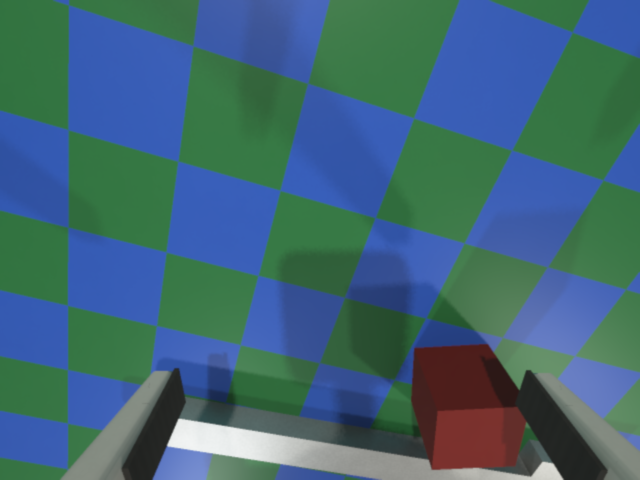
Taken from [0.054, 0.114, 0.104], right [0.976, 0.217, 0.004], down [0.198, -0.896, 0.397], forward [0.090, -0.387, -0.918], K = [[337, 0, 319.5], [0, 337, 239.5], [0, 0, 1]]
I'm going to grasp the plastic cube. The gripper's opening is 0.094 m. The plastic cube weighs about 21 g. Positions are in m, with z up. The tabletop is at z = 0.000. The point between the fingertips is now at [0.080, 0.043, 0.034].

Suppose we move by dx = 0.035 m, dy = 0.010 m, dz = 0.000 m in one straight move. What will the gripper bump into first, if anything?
Nothing

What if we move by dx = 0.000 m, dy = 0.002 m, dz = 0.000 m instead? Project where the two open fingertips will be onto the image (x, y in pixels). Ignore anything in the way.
[183, 379] and [523, 381]

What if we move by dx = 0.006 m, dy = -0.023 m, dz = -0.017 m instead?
[215, 396] and [479, 398]
